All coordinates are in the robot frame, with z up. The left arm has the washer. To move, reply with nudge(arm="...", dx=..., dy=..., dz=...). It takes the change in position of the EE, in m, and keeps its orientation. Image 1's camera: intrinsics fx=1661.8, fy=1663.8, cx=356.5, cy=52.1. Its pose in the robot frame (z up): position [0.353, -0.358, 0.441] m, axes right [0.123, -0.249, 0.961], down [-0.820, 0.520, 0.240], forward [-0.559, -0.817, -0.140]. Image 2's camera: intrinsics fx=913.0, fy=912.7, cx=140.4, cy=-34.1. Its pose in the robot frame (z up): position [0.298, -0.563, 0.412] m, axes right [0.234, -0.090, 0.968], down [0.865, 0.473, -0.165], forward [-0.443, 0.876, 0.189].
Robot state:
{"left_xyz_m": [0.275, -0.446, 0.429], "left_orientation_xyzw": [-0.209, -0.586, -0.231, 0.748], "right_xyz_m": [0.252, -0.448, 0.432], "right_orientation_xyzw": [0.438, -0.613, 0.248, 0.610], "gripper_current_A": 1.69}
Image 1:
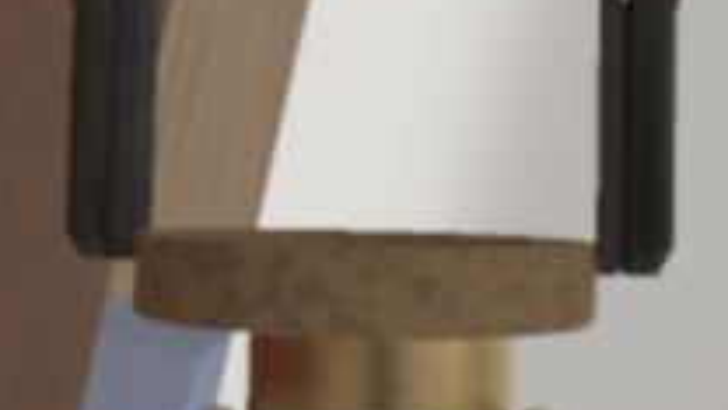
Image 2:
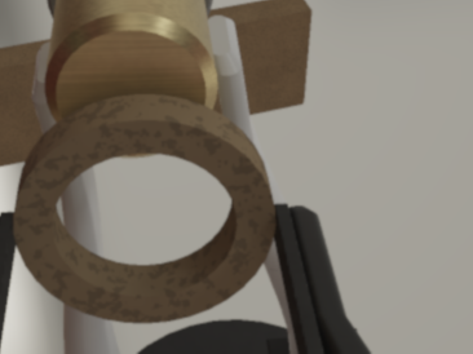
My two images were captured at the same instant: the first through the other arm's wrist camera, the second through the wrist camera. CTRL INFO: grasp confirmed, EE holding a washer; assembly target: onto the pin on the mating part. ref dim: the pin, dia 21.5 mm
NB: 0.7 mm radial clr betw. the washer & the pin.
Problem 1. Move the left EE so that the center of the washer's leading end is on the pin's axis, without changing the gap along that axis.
nudge(arm="left", dx=-0.010, dy=-0.013, dz=0.000)
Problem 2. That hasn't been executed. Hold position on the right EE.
nudge(arm="right", dx=0.000, dy=0.000, dz=0.000)
